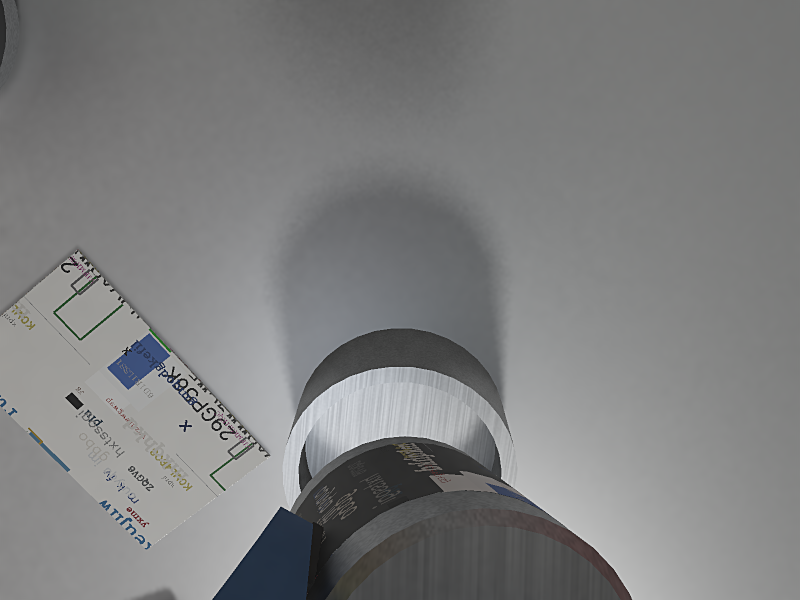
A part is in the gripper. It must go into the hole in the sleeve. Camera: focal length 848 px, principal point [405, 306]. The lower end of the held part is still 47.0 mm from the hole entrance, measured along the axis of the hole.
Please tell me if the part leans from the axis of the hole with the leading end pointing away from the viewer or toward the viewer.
away
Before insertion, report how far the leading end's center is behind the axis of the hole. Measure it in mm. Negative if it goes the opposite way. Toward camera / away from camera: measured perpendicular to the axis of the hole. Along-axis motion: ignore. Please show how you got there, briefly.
Leading end at [400, 556], hole at [400, 476]
Gap along the axis ≈ 47.0 mm
Pushed straight in, it lands at [401, 459]
Its miss has a component of 17.7 px toward the viewer
Scale that way ≈ 3.27 px/mm
Offset = 17.7 / 3.27 = 5.4 mm
So: -5.4
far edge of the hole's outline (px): [398, 564]
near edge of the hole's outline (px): [401, 382]
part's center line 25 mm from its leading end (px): [422, 595]
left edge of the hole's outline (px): [298, 475]
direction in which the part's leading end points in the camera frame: [-0.18, -0.02, 0.98]
